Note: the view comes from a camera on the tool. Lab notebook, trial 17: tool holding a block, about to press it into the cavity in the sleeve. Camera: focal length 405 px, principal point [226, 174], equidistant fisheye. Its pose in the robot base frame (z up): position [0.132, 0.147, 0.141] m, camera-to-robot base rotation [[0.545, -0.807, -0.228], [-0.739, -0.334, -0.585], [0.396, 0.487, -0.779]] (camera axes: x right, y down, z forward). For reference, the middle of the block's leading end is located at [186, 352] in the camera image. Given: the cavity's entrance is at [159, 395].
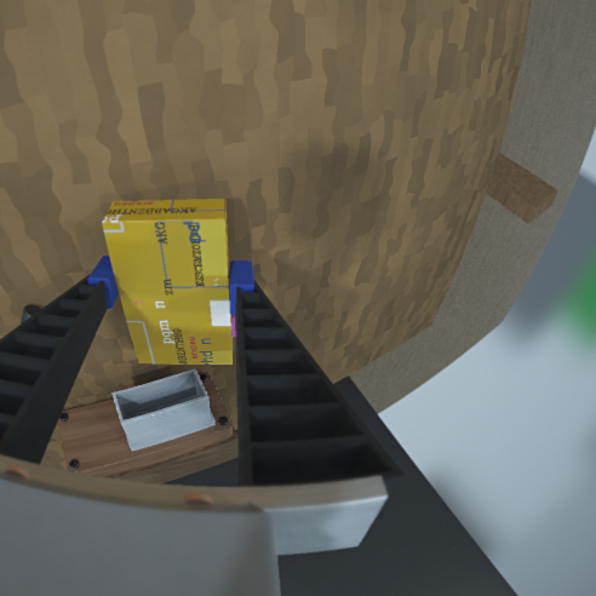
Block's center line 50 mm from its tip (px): [174, 276]
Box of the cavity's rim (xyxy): [115, 371, 204, 420]
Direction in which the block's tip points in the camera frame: [0.04, 0.90, 0.43]
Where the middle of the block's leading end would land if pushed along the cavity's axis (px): [191, 386]
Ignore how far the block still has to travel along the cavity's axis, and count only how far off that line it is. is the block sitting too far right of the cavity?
yes
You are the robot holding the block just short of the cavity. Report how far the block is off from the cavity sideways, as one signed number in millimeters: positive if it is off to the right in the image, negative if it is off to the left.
+19 mm
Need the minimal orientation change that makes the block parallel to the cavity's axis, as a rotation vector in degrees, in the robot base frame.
[4, -6, 1]
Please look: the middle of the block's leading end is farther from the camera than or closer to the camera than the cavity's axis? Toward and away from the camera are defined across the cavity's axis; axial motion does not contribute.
Farther
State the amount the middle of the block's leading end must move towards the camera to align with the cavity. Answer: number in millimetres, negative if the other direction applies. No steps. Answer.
2
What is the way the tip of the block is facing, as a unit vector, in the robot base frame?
[-0.80, -0.58, 0.12]
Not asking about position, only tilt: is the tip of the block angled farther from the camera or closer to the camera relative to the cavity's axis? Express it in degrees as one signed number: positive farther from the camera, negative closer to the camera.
-7
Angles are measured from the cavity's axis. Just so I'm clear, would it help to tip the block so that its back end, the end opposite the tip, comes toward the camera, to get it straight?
Yes
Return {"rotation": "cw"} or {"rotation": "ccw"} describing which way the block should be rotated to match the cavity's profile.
{"rotation": "ccw"}
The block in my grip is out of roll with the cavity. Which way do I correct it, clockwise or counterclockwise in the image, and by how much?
Counterclockwise, by 24°.
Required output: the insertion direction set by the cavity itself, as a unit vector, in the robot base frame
[-0.80, -0.59, 0.00]
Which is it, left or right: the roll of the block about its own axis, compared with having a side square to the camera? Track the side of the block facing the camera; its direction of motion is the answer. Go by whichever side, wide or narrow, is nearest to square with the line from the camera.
Left
